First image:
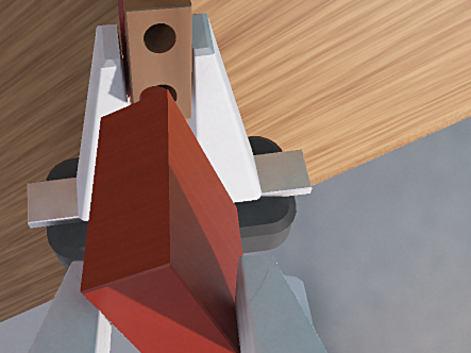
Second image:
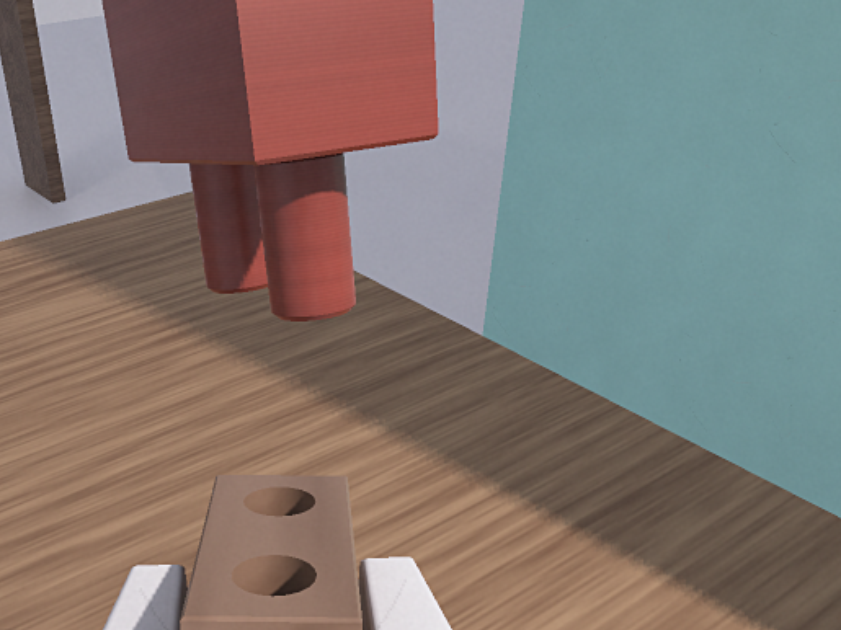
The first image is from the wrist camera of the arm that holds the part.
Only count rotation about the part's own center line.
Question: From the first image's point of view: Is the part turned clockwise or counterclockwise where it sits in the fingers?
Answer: Counterclockwise
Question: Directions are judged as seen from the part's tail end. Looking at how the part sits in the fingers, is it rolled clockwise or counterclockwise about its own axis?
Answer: Counterclockwise
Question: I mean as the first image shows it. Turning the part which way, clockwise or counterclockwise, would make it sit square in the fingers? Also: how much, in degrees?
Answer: Clockwise, 25 deg
